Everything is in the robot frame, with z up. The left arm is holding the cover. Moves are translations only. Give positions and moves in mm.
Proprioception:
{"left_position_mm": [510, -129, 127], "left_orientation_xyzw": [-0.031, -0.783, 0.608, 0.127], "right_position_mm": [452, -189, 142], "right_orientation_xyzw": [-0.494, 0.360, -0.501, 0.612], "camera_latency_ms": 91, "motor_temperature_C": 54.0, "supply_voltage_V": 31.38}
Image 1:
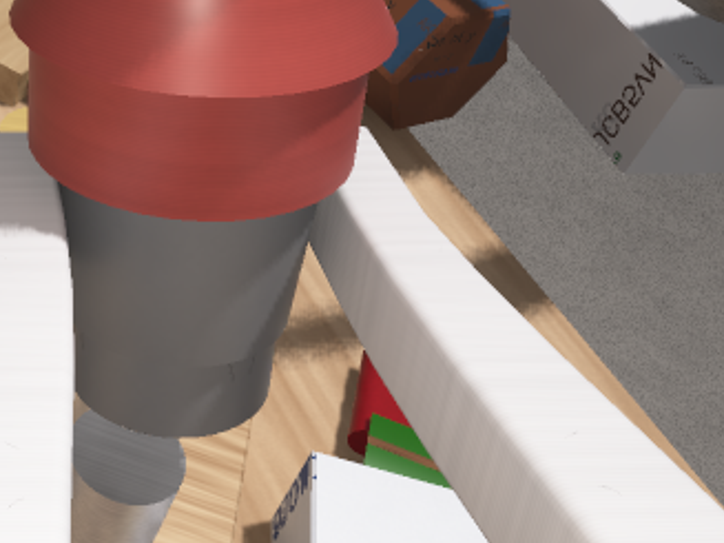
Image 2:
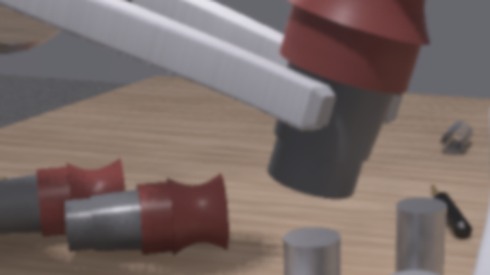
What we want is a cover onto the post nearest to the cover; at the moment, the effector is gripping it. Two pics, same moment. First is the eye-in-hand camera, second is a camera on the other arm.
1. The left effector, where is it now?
[510, -129, 127]

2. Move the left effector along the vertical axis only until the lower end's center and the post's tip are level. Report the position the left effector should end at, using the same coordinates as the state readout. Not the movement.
[510, -129, 113]

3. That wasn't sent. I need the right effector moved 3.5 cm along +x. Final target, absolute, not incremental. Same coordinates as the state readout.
[487, -189, 142]
